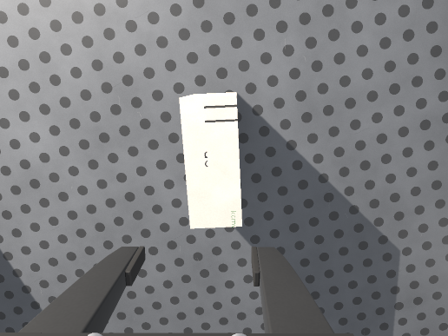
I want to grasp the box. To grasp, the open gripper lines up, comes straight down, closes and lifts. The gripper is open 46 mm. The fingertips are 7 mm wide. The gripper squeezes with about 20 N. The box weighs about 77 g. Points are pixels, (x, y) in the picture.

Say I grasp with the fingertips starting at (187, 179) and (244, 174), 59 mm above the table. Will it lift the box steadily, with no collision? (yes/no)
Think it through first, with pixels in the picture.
Way in: clear.
The fingers overlap it by 25 mm from their tips.
Width at the pads: 38 mm
Once gripped, the pads press on it head-on.
Weight: about 77 g
Center of mass: (215, 152), 16 mm horizontally from the middle of where it's gripped
The pads can hold that.
Answer: yes
